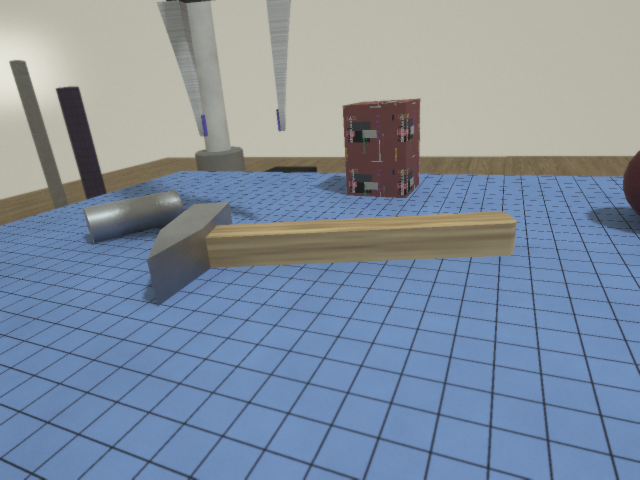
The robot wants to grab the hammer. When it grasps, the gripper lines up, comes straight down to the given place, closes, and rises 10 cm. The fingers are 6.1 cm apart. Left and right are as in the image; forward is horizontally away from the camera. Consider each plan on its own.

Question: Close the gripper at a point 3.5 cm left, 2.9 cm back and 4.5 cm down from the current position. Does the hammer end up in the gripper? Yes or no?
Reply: No

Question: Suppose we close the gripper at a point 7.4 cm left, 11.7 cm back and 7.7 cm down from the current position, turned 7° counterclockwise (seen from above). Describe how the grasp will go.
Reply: A finger hits the hammer on the way in.

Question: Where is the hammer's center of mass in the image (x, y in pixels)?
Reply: (211, 240)

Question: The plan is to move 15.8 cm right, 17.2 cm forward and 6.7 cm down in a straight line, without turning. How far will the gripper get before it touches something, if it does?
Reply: About 12.6 cm

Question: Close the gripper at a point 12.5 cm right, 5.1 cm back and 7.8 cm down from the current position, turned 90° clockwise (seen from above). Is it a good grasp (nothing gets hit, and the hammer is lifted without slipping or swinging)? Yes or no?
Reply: No

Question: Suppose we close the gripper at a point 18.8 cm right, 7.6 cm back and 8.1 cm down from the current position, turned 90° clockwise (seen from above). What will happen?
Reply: It swings in the fingers, since they grip too far from its center of mass.
